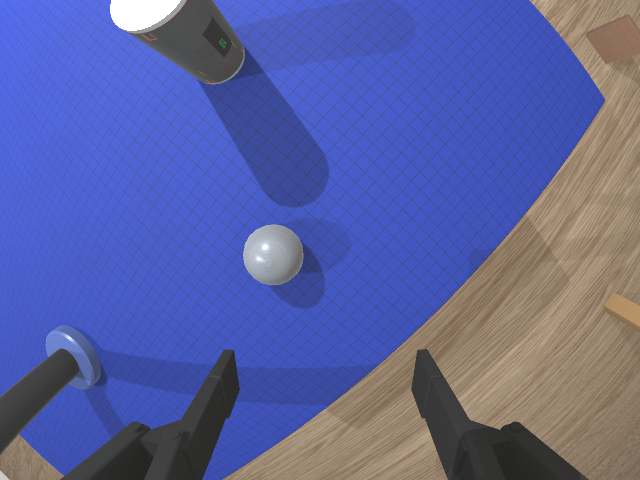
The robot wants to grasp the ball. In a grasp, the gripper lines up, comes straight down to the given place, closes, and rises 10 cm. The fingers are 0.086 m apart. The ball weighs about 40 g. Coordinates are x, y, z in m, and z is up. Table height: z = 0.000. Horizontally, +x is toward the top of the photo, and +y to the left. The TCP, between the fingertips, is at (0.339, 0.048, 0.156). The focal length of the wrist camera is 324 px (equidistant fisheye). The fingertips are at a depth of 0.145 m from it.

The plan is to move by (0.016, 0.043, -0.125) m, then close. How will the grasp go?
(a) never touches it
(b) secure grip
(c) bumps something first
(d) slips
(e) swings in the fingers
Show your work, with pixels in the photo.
Open fingertips: (224, 266) and (326, 266)
Their height above the table: 0.031 m
Way in: clear.
The fingers overlap it by 0.020 m from their tips.
Width at the pads: 0.048 m
Once gripped, the pads press on it about 10° from head-on.
Weight: about 40 g
Center of mass: (273, 254), 0.009 m horizontally from the middle of where it's gripped
The pads can hold that.
Answer: b

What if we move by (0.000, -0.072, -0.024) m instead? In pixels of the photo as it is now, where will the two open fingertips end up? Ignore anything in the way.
(378, 348) and (514, 336)

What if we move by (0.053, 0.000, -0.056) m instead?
(253, 240) and (398, 240)

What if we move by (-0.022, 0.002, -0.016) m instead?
(245, 385) and (399, 385)

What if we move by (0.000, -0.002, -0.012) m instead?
(245, 357) and (411, 357)
